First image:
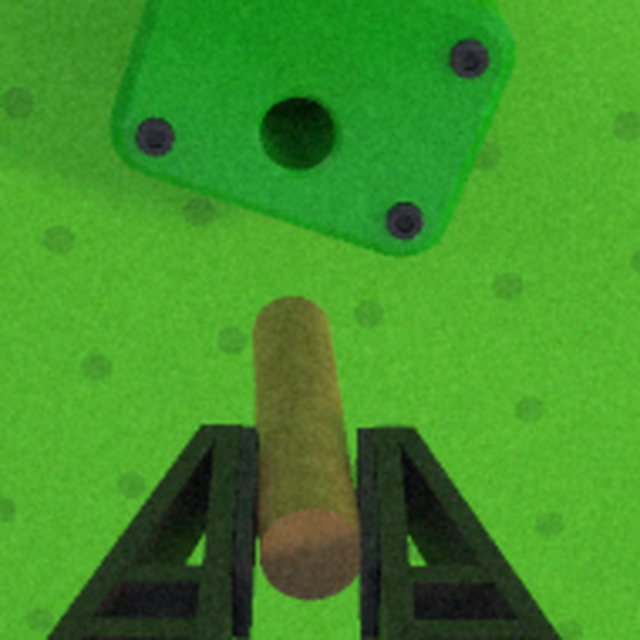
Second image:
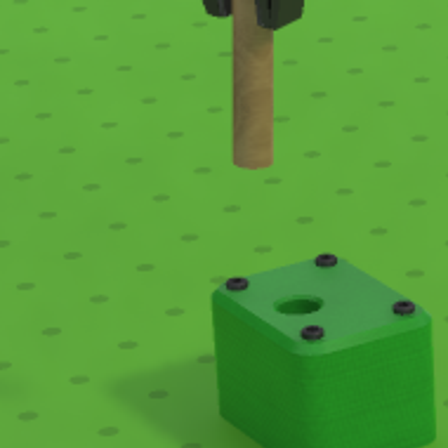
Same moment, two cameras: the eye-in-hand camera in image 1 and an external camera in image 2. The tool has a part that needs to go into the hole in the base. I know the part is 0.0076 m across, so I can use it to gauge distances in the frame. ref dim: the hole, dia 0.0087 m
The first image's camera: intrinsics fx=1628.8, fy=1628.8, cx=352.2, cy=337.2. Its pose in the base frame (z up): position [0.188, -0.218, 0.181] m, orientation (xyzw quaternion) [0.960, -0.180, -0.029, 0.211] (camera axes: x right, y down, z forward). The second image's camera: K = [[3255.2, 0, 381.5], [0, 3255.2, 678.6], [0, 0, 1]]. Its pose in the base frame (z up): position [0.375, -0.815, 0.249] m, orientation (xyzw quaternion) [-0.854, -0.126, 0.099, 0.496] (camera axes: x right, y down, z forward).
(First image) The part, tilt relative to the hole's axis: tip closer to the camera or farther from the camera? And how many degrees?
2 degrees farther
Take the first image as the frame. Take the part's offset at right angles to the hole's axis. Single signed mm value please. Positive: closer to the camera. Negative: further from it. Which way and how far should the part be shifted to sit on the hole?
9.8
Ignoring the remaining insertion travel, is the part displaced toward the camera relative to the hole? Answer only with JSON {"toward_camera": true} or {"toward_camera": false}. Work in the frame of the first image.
{"toward_camera": false}
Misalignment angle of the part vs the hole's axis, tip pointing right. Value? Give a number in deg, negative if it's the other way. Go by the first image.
-3
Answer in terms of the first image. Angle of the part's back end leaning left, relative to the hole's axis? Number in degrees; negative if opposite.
-3
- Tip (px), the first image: (291, 332)
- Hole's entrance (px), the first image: (297, 136)
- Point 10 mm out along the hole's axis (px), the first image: (296, 164)
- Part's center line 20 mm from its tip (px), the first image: (299, 419)
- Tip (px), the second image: (253, 162)
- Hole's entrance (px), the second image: (298, 304)
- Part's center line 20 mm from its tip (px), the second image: (253, 58)
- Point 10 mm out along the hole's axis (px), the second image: (295, 256)
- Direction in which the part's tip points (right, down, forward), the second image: [-0.02, 0.87, 0.49]
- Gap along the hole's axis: 32.1 mm
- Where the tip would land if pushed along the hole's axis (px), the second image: (263, 320)
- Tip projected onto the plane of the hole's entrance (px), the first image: (295, 217)
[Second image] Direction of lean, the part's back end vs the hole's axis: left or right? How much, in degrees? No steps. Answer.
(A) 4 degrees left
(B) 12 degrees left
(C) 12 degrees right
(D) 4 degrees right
D
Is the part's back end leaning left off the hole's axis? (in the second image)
No
